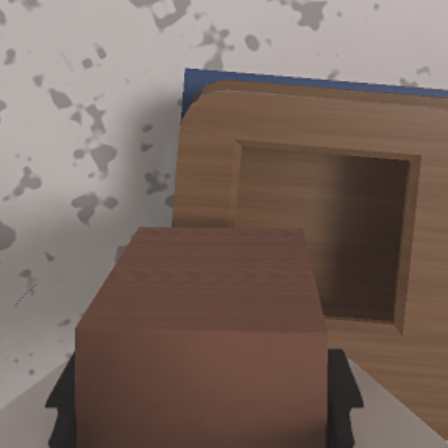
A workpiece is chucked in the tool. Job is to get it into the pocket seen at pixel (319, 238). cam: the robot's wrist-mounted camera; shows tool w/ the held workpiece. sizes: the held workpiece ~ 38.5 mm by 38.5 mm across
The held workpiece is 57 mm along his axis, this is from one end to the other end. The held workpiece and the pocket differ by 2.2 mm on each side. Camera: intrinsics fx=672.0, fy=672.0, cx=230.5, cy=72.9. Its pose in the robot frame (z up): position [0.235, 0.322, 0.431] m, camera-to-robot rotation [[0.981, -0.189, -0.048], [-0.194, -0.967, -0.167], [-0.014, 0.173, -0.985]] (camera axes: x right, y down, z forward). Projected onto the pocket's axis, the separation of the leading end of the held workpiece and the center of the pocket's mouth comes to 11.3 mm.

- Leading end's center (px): (220, 307)
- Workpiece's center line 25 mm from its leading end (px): (213, 357)
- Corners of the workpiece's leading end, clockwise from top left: (139, 226), (302, 228), (301, 389), (140, 385)
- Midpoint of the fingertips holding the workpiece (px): (209, 375)
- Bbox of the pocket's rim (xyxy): [227, 147, 412, 327]
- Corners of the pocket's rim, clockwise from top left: (241, 147), (412, 162), (395, 327), (227, 313)
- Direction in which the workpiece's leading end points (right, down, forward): [0.04, -0.05, 1.00]
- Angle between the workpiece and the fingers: 4°
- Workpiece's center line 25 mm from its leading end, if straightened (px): (217, 360)
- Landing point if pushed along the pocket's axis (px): (221, 289)
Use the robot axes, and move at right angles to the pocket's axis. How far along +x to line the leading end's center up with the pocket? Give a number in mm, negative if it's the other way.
27
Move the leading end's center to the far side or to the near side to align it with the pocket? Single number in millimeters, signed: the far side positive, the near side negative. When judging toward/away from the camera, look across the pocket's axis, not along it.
-9
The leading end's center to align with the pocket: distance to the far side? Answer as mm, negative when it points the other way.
-9
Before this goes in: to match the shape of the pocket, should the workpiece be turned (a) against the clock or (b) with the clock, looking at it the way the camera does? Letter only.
b
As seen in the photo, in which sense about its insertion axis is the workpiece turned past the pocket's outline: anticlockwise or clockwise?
anticlockwise
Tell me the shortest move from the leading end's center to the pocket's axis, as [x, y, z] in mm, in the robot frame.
[26.7, 8.0, -1.5]
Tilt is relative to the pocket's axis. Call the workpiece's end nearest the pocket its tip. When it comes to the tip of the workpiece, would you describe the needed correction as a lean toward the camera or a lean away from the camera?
Toward
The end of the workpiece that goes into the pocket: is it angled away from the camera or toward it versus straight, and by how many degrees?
Away from the camera, 2°
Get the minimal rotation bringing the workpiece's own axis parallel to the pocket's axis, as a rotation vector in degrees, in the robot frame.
[2, 2, 0]
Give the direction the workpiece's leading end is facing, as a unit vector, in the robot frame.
[0.00, -0.13, -0.99]
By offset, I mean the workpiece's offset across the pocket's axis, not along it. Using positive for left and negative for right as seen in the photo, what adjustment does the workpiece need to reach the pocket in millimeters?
-26 mm
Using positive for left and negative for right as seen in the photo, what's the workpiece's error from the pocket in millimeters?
+26 mm
